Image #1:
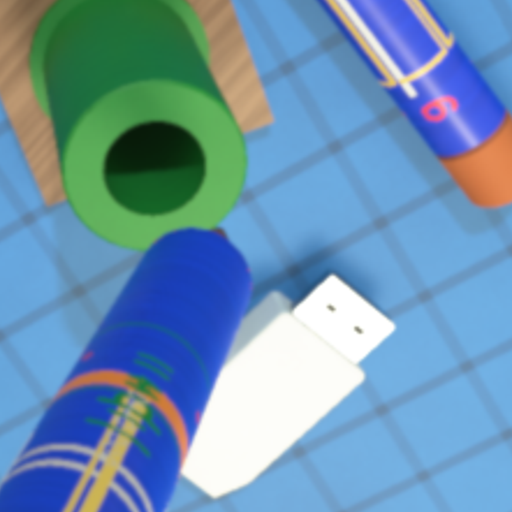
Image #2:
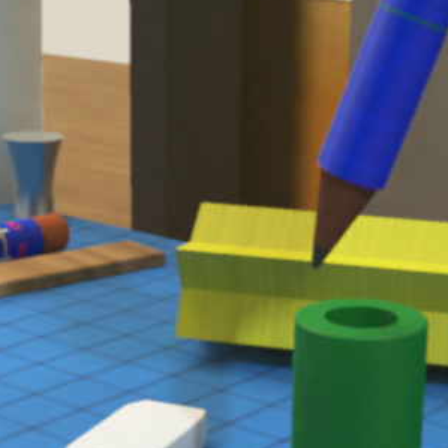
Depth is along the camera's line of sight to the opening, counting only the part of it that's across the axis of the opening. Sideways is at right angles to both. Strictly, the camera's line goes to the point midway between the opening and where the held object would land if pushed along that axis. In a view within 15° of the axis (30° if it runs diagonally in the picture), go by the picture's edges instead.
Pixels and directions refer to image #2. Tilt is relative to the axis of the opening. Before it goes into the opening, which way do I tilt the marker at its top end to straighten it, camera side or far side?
Camera side
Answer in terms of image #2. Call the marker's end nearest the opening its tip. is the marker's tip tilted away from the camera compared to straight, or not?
no
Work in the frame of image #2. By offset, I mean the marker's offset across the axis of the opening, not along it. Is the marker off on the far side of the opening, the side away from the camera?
Yes
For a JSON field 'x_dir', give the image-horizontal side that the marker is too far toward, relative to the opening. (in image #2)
left
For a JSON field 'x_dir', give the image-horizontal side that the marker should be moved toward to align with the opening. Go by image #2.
right
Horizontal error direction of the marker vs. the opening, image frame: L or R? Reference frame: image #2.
L
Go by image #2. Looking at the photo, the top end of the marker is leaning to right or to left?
right
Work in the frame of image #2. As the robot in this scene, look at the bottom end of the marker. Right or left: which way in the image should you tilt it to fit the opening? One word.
right
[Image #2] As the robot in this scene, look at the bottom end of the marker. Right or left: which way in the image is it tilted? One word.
left
